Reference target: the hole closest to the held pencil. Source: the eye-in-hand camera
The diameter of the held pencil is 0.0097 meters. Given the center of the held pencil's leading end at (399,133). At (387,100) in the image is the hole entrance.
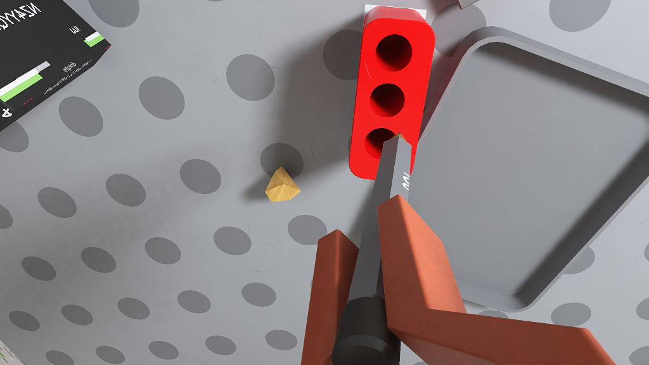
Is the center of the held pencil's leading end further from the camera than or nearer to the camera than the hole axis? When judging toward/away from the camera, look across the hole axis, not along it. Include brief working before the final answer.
Leading end at (399,133), hole at (387,100)
Gap along the axis ≈ 35.4 mm
Pushed straight in, it lands at (394,103)
Its miss has a component of 4.1 px further from the camera
Scale that way ≈ 2.39 px/mm
Offset = 4.1 / 2.39 = 1.7 mm
So: further
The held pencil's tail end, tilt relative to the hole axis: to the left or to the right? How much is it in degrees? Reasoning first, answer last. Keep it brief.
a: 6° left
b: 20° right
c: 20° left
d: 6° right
Leading end at (399,133)
50 mm back along its center line: (389,200)
If it were straight, that would be at (410,205)
The difference has a component of 20.0 px to the left
At about 4.21 px/mm, that's 20.0 / 4.21 = 4.8 mm
Its tail end leans asin(4.8 / 50) = 6° that way, so its leading end points to the right
So: a
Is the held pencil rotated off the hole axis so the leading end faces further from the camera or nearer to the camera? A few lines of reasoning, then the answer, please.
Leading end at (399,133)
50 mm back along its center line: (389,200)
If it were straight, that would be at (410,205)
The difference has a component of 7.1 px nearer to the camera
At about 3.65 px/mm, that's 7.1 / 3.65 = 1.9 mm
Its tail end leans asin(1.9 / 50) = 2° that way, so its leading end points further from the camera
So: further
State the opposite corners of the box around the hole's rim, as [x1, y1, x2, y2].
[369, 83, 404, 117]
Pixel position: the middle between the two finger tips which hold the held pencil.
(379,241)
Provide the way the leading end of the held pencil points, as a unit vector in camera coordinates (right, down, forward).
[0.19, -0.41, 0.89]
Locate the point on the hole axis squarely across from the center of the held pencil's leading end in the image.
(390,130)
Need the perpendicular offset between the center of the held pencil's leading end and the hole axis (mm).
3.3
